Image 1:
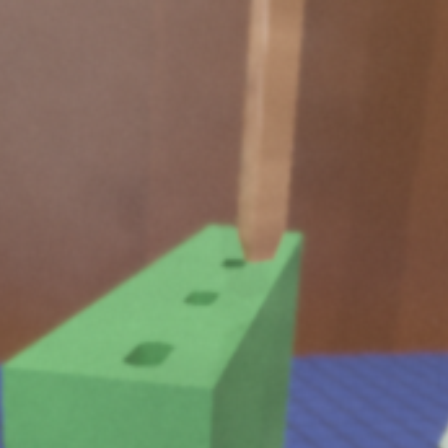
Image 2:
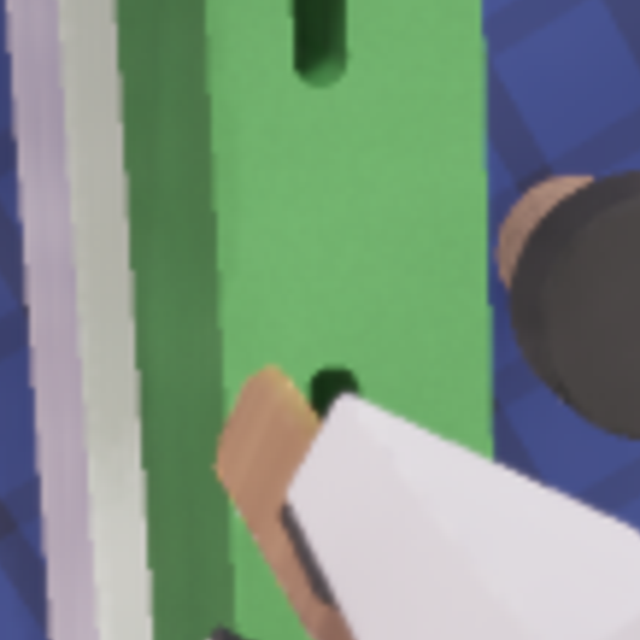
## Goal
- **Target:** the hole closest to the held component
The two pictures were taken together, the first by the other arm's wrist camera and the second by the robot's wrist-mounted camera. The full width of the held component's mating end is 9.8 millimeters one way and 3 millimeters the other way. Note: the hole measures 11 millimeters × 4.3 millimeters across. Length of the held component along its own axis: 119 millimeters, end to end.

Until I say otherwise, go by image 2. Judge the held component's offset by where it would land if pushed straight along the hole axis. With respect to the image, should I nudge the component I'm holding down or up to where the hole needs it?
down
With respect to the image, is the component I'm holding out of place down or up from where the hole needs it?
up
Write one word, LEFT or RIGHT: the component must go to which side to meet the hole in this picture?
RIGHT
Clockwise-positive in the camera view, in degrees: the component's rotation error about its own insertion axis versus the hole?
26.5°
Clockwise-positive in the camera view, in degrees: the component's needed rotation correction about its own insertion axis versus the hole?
-26.5°
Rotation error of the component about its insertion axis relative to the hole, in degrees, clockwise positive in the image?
+26.5
